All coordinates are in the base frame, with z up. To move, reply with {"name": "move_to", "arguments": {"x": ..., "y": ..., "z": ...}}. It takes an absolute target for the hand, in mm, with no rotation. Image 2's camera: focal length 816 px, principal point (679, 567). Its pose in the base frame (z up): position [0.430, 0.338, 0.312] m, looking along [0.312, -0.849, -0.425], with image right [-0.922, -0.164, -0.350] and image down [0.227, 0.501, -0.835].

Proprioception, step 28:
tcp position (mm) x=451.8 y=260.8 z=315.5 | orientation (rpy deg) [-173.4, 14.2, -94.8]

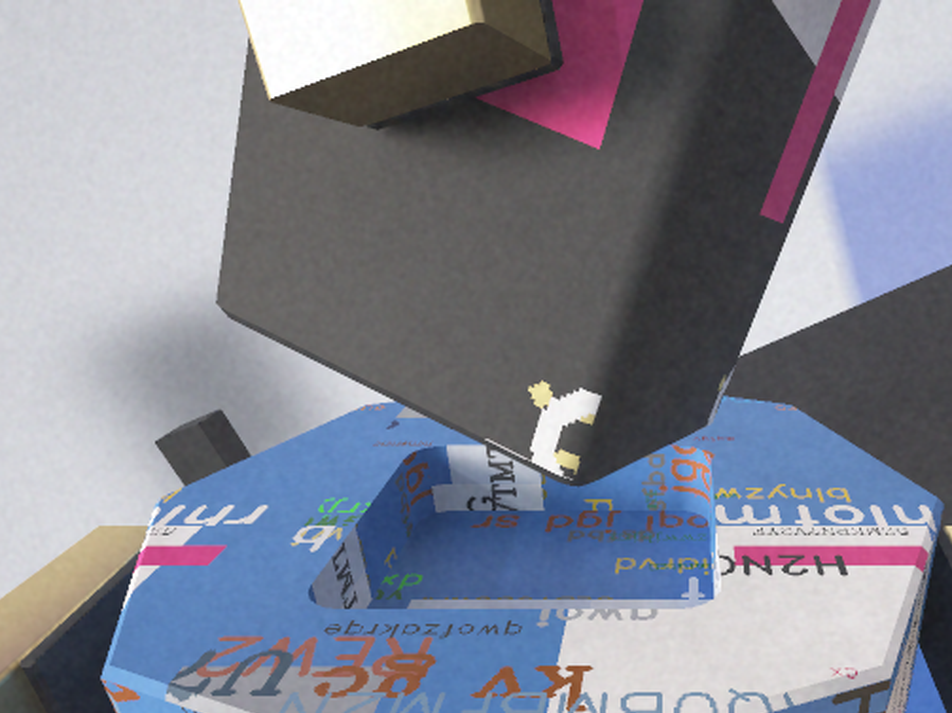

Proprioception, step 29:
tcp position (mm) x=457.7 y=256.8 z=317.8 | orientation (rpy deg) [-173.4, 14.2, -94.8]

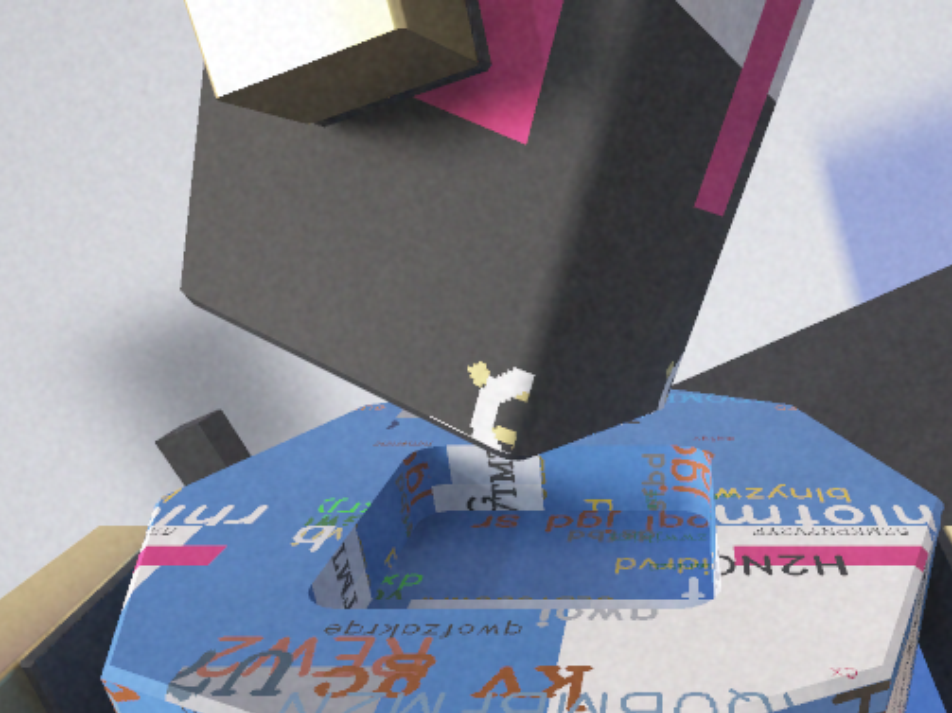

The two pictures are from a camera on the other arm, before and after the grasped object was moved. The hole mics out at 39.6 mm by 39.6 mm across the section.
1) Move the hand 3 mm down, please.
{"name": "move_to", "arguments": {"x": 457.7, "y": 256.8, "z": 314.8}}
